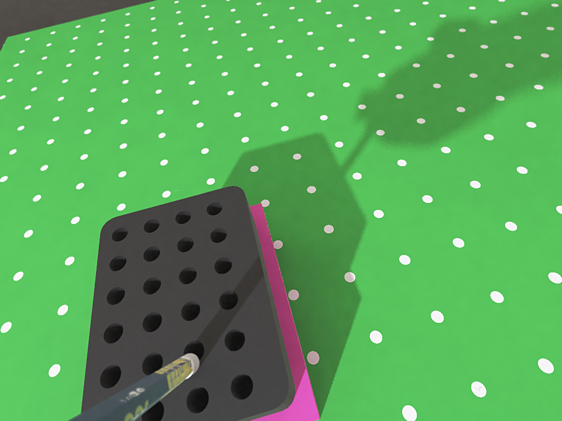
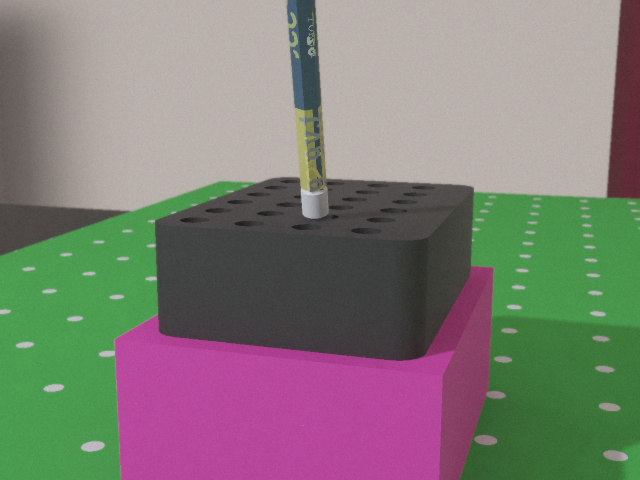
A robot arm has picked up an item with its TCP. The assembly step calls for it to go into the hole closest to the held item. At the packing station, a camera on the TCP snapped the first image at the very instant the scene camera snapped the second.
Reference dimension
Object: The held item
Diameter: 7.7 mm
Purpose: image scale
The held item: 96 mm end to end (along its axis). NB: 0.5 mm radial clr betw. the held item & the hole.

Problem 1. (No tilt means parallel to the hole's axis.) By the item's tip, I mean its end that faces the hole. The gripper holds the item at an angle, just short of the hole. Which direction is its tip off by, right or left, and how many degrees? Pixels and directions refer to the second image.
Right, 4 degrees
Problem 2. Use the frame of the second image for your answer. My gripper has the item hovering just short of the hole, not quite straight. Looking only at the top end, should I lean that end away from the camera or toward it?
Away from the camera.
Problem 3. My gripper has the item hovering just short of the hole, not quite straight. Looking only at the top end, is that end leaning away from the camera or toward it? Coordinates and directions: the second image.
Toward the camera.
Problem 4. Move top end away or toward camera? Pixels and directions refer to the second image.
away
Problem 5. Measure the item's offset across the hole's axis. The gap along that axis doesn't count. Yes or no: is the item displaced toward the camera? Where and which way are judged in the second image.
Yes
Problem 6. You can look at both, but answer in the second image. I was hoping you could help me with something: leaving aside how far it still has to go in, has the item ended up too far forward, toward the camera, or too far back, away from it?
forward
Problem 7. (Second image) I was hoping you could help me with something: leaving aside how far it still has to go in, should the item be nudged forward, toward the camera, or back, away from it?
back
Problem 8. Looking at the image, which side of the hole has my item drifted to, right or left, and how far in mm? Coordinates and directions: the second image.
Left, 3 mm
